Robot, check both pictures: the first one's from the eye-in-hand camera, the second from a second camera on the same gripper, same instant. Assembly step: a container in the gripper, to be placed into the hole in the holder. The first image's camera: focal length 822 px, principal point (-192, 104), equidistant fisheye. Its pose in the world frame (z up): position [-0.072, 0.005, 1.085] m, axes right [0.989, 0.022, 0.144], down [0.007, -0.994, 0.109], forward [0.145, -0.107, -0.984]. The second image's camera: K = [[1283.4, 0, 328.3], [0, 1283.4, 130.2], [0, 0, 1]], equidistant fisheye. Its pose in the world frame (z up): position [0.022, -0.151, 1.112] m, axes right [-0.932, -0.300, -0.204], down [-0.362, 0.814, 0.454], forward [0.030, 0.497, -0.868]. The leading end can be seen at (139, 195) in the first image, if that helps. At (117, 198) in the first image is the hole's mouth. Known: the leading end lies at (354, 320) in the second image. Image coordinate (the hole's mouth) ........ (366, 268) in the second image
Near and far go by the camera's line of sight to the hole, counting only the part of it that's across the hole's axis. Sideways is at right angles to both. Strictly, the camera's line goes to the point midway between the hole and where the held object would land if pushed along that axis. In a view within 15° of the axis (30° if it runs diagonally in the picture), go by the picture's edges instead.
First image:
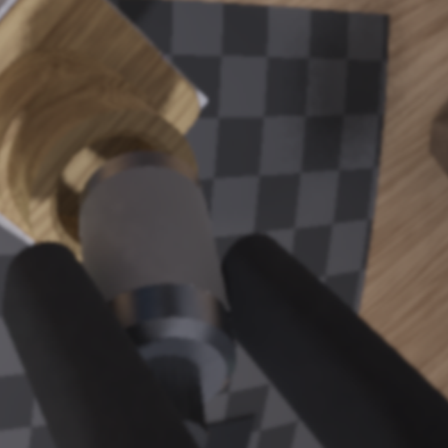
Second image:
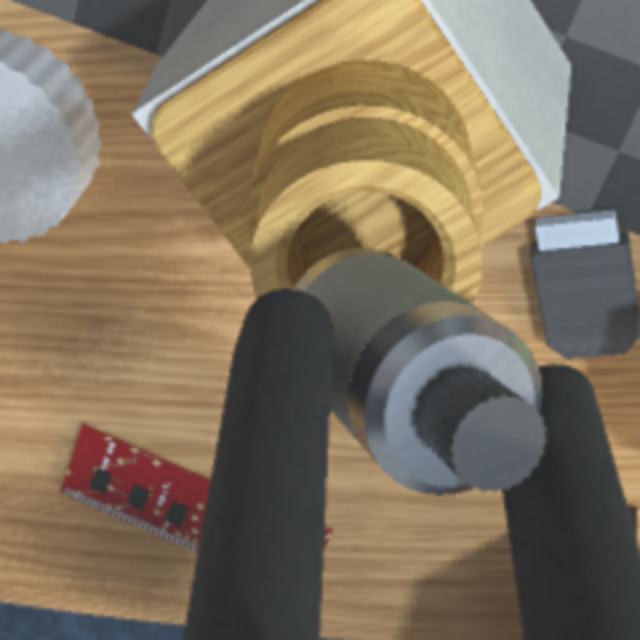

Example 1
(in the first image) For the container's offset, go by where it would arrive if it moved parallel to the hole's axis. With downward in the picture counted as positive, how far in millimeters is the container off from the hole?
-3.7 mm
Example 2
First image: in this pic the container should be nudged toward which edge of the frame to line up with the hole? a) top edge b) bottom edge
b
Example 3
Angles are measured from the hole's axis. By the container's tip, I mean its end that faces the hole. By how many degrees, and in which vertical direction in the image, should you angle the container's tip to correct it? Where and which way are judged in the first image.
22° down
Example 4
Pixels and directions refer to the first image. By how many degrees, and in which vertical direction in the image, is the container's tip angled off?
22° up
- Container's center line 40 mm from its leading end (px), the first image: (159, 353)
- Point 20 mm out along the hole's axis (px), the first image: (153, 238)
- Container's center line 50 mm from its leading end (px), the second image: (475, 424)
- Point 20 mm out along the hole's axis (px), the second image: (366, 327)
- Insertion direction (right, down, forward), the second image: [0.02, -0.35, 0.94]
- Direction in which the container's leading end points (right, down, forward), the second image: [-0.28, -0.12, 0.95]
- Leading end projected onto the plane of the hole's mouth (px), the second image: (354, 291)
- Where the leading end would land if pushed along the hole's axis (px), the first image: (122, 177)
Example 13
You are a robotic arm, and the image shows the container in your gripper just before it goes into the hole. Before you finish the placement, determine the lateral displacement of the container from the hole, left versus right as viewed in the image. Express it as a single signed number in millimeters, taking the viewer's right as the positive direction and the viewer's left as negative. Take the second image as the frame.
-1.9 mm
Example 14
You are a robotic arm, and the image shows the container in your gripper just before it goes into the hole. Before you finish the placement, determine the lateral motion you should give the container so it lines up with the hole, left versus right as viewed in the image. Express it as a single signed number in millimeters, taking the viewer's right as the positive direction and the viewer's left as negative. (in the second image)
+1.9 mm
